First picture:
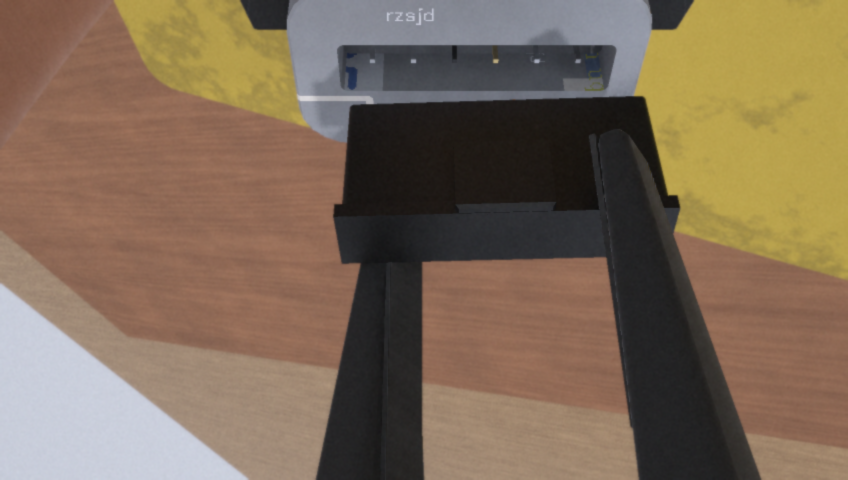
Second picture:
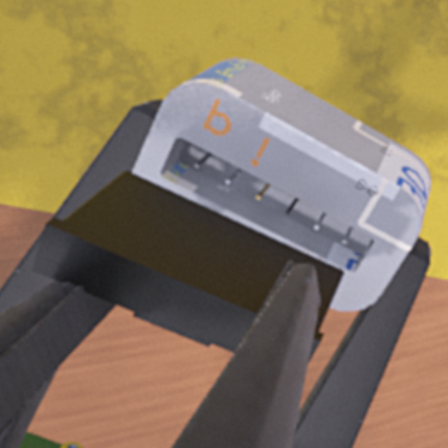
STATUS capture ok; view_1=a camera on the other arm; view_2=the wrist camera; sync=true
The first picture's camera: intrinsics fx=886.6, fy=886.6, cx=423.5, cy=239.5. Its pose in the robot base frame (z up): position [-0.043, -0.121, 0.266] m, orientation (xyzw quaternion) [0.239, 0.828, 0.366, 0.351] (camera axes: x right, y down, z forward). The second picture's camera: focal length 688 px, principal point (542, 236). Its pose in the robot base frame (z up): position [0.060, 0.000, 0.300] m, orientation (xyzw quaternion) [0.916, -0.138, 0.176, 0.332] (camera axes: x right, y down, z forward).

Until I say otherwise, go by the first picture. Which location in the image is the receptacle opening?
(475, 68)
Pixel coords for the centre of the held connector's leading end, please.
(496, 122)
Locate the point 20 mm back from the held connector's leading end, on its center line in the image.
(504, 236)
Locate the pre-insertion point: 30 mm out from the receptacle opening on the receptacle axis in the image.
(483, 237)
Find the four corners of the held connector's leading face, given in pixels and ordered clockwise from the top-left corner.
(348, 103), (646, 94), (636, 140), (355, 149)
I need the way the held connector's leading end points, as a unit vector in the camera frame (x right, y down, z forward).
[0.00, -0.77, 0.64]
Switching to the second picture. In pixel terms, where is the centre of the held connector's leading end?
(232, 239)
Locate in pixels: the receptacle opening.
(270, 208)
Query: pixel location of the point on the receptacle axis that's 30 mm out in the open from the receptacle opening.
(211, 288)
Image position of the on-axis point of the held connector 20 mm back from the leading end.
(181, 307)
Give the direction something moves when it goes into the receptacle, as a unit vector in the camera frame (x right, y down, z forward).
[-0.06, -0.44, 0.90]
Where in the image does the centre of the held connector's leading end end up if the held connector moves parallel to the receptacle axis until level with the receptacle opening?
(254, 210)
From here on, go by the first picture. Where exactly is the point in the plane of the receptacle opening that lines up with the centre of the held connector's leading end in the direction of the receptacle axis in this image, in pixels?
(492, 58)
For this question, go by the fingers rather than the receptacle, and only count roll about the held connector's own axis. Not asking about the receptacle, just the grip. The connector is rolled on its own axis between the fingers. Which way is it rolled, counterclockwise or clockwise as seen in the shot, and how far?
Clockwise, 30.6°
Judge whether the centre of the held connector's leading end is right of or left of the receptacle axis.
right
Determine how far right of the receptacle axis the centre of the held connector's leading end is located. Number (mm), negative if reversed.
+2.4
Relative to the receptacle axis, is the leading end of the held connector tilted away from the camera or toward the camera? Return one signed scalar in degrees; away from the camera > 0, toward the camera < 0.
+4.4
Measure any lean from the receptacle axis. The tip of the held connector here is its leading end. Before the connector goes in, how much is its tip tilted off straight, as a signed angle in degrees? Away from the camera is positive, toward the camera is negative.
+4.4°
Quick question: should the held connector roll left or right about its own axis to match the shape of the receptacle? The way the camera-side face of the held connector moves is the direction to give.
right
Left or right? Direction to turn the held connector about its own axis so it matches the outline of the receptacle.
right
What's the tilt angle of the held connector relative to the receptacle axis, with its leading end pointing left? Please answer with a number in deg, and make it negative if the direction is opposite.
+0.4
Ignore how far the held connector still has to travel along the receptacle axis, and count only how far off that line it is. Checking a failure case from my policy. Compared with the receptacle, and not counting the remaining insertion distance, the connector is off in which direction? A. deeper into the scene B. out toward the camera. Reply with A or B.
B
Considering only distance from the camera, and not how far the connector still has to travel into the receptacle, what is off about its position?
It is too close to the camera
